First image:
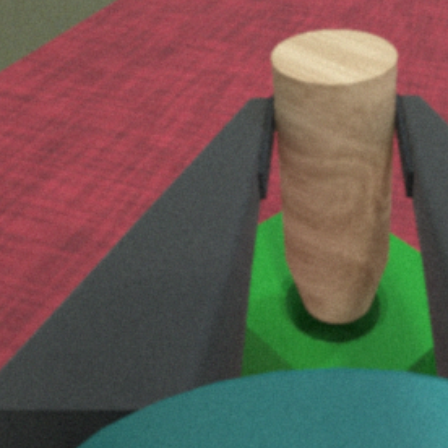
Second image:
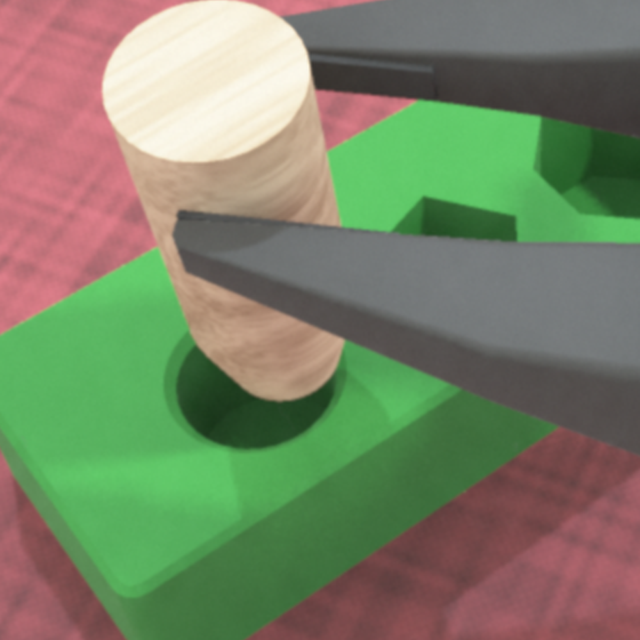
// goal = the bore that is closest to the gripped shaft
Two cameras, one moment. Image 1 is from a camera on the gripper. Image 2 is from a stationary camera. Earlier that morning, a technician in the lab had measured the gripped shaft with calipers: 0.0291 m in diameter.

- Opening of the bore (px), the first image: (333, 298)
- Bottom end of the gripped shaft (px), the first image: (337, 295)
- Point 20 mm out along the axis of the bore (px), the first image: (338, 250)
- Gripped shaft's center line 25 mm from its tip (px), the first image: (336, 231)
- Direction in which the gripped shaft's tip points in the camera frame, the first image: [0.03, 0.86, 0.52]
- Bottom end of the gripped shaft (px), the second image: (284, 351)
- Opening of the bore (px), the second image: (255, 374)
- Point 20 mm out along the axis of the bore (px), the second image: (240, 311)
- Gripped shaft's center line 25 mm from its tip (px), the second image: (263, 278)
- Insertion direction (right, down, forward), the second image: [0.01, 0.59, 0.80]
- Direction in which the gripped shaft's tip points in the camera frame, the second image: [0.02, 0.52, 0.86]
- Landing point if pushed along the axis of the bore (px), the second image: (290, 376)
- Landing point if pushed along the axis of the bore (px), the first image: (335, 315)
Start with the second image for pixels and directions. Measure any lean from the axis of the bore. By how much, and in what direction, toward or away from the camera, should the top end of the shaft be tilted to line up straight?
5° away from the camera
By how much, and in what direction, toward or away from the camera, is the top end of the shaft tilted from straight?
5° toward the camera
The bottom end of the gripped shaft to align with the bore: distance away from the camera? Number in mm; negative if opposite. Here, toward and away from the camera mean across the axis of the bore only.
2
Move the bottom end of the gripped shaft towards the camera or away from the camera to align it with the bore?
Away
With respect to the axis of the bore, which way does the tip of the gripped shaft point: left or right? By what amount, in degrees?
2° right
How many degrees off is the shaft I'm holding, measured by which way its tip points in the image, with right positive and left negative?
2°
